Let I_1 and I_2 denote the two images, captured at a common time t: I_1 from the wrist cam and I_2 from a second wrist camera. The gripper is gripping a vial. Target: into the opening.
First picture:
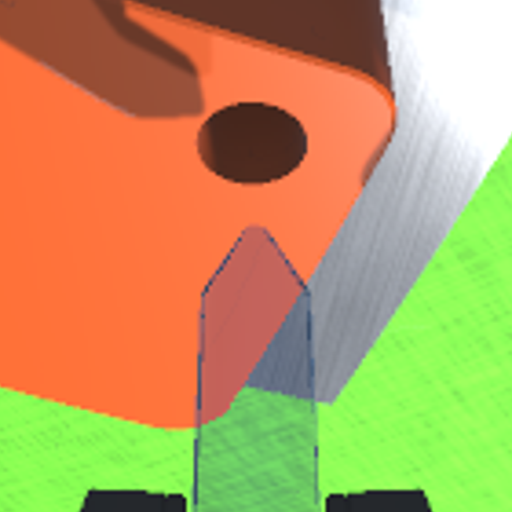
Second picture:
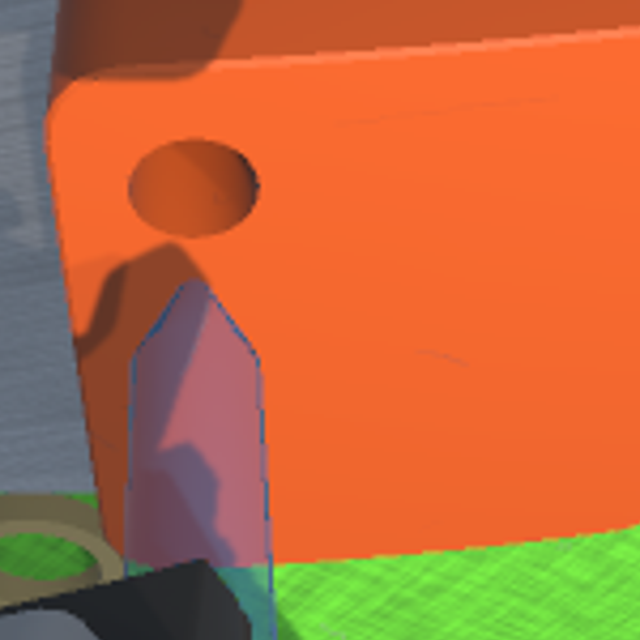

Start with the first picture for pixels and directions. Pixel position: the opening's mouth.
(251, 144)
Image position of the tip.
(255, 234)
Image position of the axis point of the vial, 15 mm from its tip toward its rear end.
(255, 360)
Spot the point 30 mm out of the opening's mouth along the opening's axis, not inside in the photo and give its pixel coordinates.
(251, 383)
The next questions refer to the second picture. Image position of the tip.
(194, 290)
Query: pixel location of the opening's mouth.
(193, 189)
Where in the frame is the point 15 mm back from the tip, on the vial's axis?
(196, 437)
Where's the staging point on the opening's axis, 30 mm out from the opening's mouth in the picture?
(199, 467)
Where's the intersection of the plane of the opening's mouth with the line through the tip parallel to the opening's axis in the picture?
(191, 186)
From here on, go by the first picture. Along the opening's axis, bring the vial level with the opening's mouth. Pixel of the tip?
(255, 144)
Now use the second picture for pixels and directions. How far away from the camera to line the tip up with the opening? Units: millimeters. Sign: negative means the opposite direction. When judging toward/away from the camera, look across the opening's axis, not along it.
0
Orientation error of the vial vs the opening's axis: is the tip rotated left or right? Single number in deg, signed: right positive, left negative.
0.1
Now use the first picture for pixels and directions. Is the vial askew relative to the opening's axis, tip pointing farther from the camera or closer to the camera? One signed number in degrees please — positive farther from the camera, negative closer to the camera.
0.2
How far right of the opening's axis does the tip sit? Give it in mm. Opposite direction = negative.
0
